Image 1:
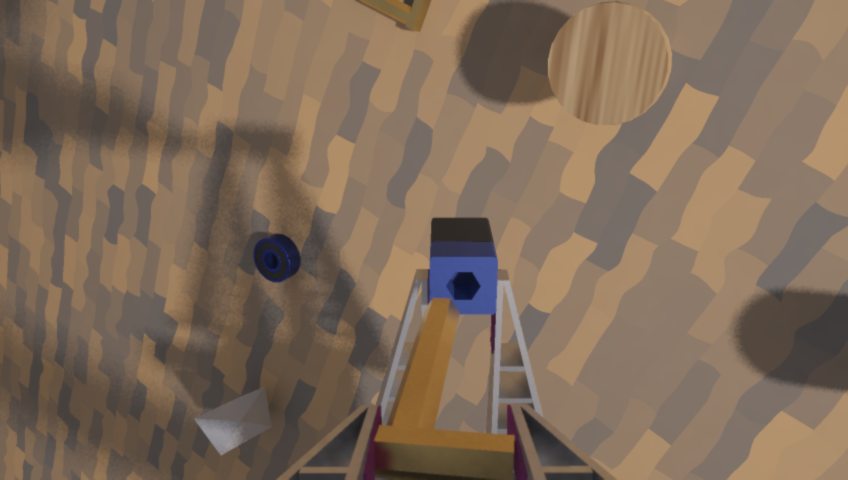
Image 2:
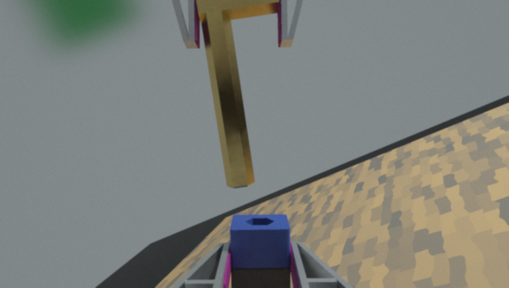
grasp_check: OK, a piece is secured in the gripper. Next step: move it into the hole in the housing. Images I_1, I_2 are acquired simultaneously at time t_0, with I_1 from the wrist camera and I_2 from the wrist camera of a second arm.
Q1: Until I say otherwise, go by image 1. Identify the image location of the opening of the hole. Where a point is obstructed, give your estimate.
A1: [463, 286]
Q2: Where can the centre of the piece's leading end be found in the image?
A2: [442, 311]
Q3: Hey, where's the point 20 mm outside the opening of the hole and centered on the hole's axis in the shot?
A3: [466, 319]
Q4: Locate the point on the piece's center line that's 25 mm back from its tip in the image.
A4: [428, 361]
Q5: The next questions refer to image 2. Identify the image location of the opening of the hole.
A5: [259, 221]
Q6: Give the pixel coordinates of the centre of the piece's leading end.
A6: [241, 185]
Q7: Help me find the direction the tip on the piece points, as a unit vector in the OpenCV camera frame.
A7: [0.15, 0.98, 0.10]
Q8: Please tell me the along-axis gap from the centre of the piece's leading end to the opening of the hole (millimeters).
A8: 12.4
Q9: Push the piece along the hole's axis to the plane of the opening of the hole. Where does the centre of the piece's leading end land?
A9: [241, 223]
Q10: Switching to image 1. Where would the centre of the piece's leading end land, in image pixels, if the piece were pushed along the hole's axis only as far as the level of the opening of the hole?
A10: [442, 291]
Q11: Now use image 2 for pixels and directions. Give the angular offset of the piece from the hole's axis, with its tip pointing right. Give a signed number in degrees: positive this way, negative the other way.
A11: 7
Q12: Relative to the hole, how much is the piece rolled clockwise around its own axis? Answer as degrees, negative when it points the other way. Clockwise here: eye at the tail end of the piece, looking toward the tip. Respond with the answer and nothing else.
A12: -1
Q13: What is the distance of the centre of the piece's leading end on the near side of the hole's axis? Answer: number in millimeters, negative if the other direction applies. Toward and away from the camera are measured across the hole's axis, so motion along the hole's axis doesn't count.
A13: 1.4
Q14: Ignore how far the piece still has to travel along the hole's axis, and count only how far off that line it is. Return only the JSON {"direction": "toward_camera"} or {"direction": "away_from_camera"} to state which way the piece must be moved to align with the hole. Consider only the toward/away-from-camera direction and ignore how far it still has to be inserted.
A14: {"direction": "away_from_camera"}
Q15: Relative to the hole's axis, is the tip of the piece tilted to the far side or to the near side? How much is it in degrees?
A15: 1° to the far side
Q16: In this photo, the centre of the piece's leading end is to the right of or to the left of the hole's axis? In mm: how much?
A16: 5.9 mm left
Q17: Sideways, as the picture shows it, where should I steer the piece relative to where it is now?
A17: Further right
